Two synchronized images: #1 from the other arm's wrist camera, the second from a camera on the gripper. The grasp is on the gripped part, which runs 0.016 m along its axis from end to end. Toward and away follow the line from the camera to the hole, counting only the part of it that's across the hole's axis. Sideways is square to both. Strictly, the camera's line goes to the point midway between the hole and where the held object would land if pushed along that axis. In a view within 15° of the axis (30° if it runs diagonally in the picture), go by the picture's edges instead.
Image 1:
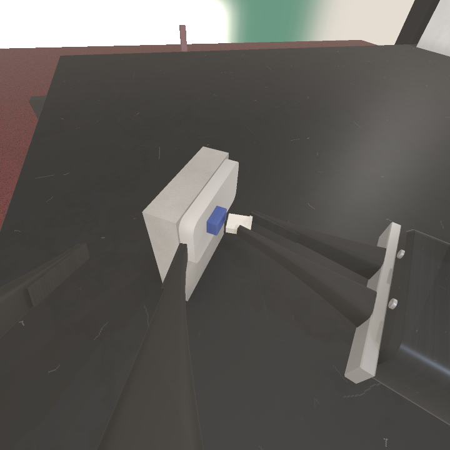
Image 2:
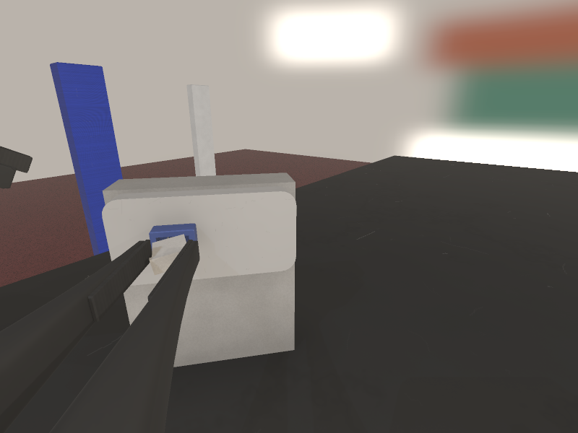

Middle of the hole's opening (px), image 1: [221, 222]
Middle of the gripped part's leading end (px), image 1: [227, 222]
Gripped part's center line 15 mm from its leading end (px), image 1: [249, 226]
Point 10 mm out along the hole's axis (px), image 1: [235, 226]
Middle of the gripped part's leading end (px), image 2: [170, 244]
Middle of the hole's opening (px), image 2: [173, 243]
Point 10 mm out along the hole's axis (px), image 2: [169, 254]
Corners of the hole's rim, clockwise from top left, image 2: [155, 237], [188, 235], [190, 249], [157, 251]
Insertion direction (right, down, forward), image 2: [-0.19, -0.33, 0.93]
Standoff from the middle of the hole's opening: 3.9 mm
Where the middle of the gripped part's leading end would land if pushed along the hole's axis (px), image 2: [171, 240]
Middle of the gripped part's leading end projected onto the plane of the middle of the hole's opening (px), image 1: [221, 221]

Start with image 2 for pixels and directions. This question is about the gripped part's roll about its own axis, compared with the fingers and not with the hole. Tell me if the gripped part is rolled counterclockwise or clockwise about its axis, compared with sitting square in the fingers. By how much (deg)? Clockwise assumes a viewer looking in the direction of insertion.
Counterclockwise, 9°

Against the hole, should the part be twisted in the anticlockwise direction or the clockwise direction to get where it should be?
clockwise

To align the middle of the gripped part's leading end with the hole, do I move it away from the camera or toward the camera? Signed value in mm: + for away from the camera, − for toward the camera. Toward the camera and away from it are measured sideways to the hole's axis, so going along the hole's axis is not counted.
1.2

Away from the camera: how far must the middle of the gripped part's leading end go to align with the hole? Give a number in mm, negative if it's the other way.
1.2

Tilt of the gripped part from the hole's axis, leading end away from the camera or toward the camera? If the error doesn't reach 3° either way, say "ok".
Away

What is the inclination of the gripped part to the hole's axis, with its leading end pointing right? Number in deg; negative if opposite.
-10

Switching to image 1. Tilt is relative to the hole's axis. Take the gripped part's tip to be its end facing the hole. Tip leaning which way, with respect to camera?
Toward the camera.

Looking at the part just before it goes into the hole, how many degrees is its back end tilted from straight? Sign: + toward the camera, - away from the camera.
-7°
